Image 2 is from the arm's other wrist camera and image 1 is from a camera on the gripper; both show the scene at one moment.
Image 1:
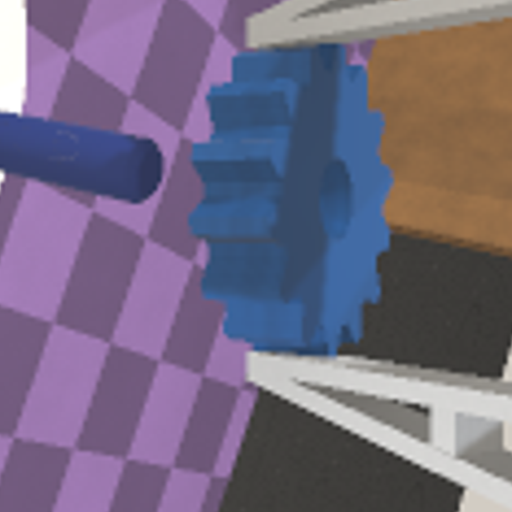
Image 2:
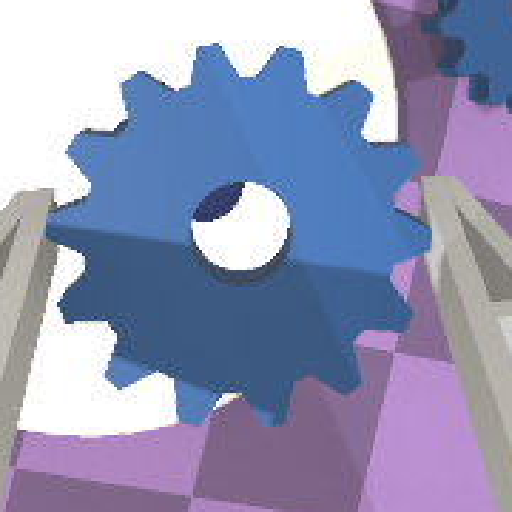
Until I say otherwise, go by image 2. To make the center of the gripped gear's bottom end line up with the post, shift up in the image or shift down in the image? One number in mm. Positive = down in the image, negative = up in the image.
-2.3
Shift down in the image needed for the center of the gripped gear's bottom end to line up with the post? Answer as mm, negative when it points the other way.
-2.3
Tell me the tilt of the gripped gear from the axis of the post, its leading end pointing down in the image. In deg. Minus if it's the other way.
0
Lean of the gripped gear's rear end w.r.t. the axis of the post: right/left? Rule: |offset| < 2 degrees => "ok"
Left
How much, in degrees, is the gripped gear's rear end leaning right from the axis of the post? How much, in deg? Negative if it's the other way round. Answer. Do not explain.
-12
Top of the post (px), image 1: (150, 173)
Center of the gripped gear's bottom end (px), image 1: (260, 199)
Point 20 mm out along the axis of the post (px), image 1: (292, 203)
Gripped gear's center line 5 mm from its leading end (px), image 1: (301, 199)
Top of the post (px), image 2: (207, 183)
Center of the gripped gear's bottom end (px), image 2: (240, 221)
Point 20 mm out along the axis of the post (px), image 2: (244, 203)
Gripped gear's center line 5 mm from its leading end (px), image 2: (240, 228)
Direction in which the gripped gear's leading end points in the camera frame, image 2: [-0.09, 0.06, 0.99]
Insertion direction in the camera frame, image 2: [-0.29, 0.05, 0.96]
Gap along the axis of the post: 17.0 mm
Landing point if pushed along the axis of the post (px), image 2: (209, 202)
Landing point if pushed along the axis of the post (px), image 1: (141, 174)
